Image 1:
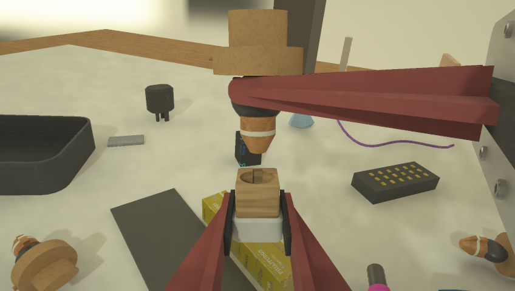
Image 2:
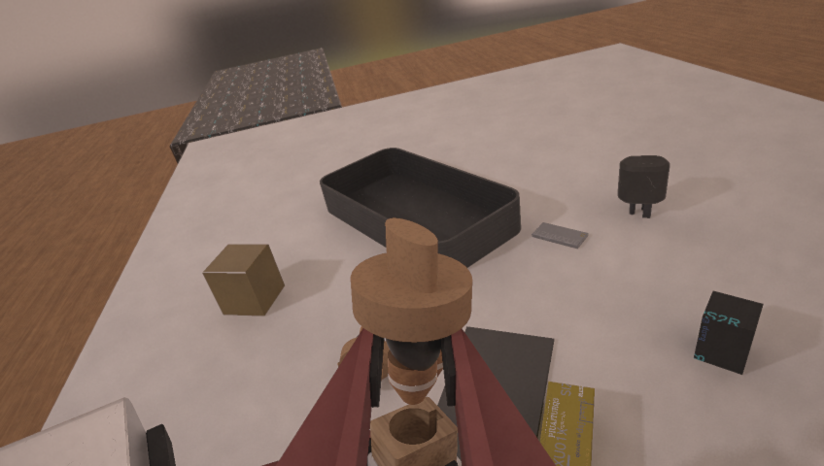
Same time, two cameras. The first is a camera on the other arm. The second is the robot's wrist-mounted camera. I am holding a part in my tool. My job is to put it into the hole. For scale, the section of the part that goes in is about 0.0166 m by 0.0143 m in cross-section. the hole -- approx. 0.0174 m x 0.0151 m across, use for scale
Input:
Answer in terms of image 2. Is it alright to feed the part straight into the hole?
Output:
Yes. It's lined up and straight, so push it straight in.
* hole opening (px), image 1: [257, 176]
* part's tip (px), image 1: [258, 151]
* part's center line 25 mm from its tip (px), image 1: [257, 89]
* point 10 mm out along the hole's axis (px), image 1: [257, 154]
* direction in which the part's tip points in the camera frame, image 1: [0.00, 0.96, 0.27]
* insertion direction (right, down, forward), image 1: [0.00, 0.96, 0.27]
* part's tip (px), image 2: [413, 396]
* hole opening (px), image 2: [413, 425]
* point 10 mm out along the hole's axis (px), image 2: [412, 399]
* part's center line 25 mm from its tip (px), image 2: [411, 325]
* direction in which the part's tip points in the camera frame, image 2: [0.01, 0.93, 0.38]
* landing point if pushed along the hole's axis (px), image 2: [413, 425]
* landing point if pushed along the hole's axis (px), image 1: [257, 176]
